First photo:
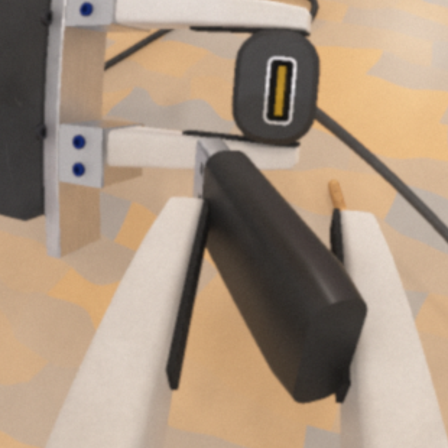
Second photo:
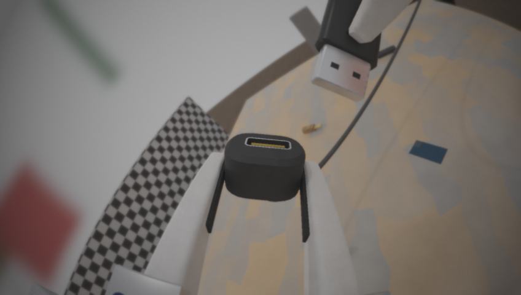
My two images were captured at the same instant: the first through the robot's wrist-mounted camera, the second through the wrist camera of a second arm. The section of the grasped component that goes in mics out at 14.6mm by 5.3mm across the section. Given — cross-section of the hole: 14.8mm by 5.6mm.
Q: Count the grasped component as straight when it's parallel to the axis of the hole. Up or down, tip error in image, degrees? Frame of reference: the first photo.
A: Up 15°
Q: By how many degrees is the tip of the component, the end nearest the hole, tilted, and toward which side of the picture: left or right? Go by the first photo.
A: 27° to the left
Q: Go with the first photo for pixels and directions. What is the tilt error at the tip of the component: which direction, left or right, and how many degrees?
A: Left, 27°
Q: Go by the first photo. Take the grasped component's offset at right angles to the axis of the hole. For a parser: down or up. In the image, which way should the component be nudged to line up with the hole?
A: up
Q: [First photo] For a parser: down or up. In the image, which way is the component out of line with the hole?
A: down
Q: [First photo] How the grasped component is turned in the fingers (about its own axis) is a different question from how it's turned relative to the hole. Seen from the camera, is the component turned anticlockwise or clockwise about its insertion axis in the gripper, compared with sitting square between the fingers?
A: Clockwise
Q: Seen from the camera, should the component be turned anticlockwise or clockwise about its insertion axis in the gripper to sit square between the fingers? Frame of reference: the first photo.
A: Anticlockwise
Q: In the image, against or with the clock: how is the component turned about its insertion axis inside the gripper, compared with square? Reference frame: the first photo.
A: with the clock
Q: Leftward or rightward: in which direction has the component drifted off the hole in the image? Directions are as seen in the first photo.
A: Leftward
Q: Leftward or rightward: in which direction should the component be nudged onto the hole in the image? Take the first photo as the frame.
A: Rightward
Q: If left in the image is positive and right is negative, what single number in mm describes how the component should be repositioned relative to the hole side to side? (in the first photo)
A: -13 mm
